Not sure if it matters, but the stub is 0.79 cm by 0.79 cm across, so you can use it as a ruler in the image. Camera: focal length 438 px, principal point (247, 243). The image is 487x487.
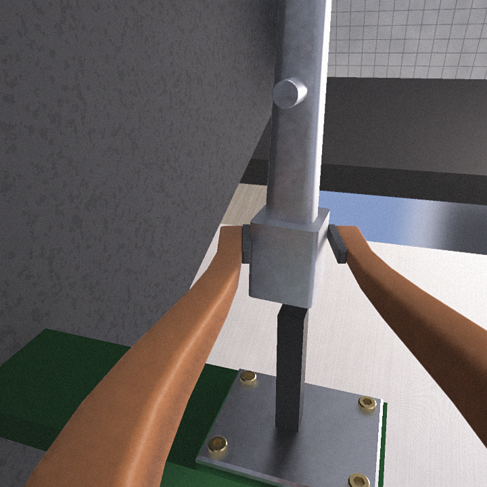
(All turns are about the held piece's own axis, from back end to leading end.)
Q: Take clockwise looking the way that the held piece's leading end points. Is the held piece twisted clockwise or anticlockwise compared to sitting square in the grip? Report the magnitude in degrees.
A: Clockwise, 19°
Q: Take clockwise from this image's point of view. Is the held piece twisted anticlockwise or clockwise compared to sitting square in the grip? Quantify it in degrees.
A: Clockwise, 19°
